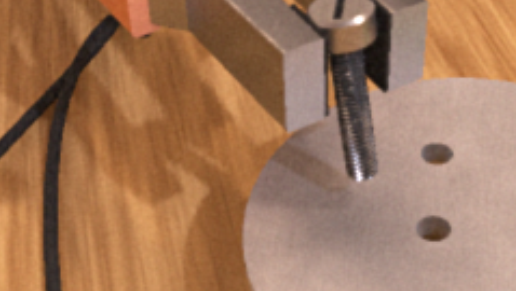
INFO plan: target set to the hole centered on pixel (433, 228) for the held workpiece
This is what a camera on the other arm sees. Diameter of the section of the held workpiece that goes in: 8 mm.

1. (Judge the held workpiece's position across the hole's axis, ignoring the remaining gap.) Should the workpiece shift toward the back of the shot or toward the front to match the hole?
Toward the front
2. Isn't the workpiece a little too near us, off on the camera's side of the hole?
No
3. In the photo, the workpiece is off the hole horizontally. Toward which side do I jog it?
The right side
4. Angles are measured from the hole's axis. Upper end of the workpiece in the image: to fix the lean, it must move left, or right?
right
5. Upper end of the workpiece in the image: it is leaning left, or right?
left
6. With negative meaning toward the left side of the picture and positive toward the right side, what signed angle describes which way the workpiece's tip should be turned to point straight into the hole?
-6°
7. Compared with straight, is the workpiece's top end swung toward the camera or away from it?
The top end is swung away from the camera.
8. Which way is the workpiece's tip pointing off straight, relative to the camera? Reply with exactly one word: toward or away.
toward
